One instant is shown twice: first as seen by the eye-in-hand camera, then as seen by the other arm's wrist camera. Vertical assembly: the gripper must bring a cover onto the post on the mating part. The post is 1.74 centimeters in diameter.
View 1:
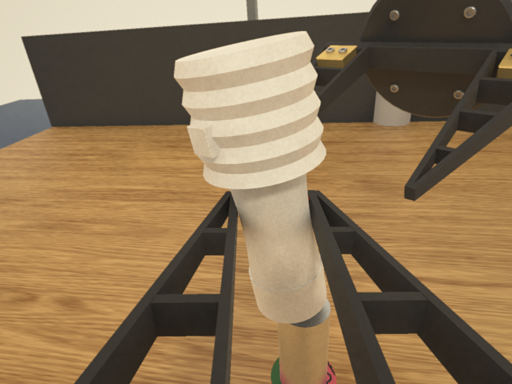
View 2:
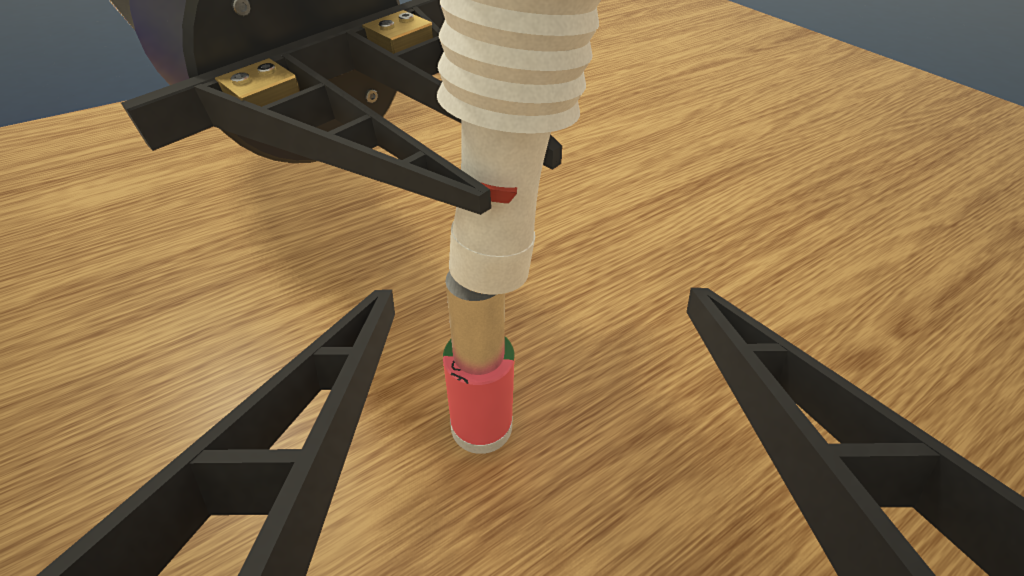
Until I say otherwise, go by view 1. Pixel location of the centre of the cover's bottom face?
(291, 295)

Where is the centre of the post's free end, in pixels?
(303, 306)

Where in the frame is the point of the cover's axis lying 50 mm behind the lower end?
(262, 155)

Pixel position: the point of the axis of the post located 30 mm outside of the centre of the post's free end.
(303, 229)

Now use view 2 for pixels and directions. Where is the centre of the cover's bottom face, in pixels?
(488, 268)

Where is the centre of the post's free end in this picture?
(475, 279)

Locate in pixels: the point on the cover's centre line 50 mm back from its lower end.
(509, 97)

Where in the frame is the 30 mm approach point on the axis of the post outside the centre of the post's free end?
(472, 194)

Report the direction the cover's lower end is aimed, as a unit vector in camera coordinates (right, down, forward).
[-0.12, 0.76, 0.64]

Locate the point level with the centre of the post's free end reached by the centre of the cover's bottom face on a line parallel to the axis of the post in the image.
(489, 276)

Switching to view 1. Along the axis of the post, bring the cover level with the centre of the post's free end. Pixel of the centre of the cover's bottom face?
(291, 302)

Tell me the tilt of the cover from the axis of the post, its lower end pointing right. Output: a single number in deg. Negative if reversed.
8

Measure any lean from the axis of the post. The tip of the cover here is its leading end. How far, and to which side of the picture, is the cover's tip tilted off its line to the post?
8° to the right

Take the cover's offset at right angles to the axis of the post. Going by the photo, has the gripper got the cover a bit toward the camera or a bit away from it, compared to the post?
A bit away from the camera, 1 mm.

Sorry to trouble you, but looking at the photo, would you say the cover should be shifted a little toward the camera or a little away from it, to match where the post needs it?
toward
